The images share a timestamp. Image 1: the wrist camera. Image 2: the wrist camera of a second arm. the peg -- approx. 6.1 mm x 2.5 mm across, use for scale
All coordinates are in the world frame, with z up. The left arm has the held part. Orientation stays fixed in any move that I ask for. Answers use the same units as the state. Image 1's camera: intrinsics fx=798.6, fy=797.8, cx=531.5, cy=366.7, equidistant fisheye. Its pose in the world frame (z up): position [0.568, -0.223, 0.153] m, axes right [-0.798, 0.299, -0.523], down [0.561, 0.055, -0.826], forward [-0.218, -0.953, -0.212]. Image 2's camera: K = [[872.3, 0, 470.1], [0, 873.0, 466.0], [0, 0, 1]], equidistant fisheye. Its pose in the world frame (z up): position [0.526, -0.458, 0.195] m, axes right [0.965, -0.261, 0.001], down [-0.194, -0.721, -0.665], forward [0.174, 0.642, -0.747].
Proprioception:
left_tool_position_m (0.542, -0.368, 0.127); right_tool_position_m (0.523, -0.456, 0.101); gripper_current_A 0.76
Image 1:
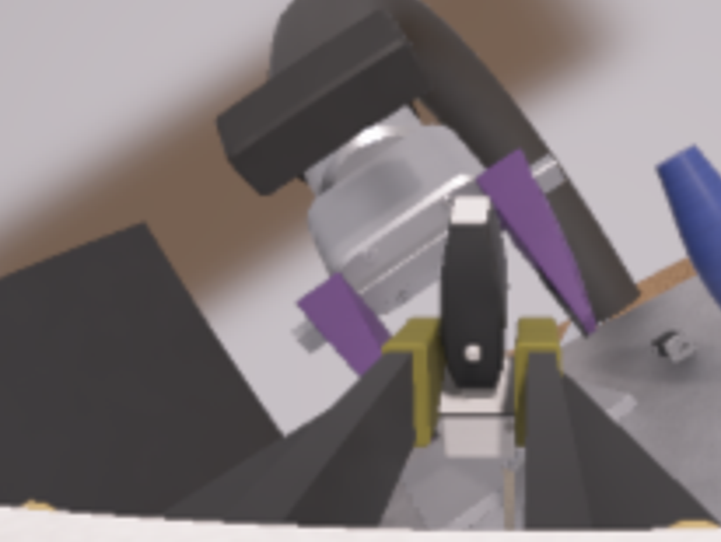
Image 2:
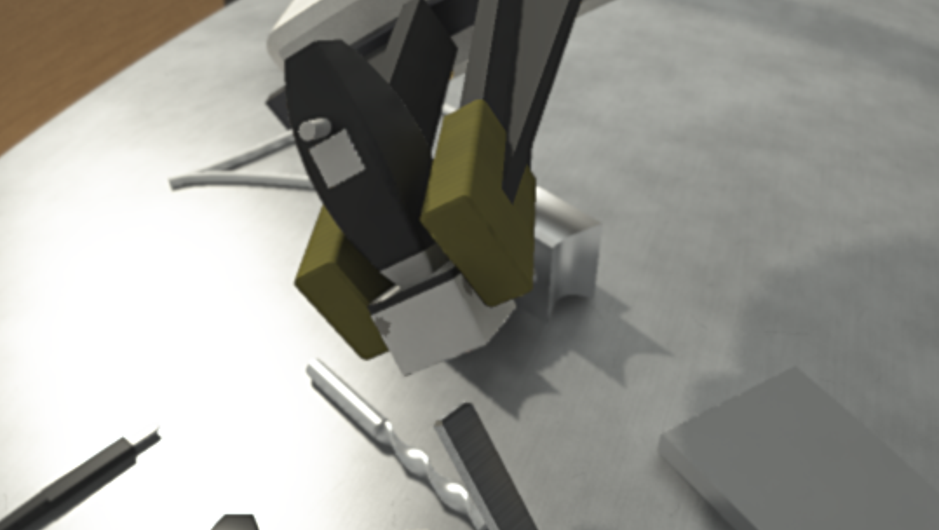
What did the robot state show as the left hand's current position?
(0.542, -0.368, 0.127)
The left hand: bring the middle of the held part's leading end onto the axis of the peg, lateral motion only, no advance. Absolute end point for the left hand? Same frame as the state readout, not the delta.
(0.537, -0.367, 0.124)
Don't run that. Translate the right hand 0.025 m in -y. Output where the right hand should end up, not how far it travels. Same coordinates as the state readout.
(0.523, -0.481, 0.101)
